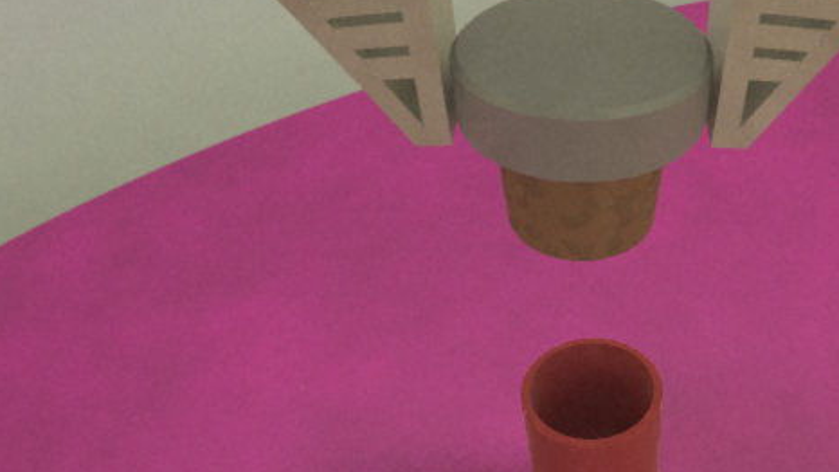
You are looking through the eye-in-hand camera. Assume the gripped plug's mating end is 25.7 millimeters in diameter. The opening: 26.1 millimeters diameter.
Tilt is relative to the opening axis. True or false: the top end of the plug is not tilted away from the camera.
True
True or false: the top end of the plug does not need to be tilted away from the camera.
False
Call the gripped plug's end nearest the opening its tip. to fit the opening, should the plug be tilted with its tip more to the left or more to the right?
right
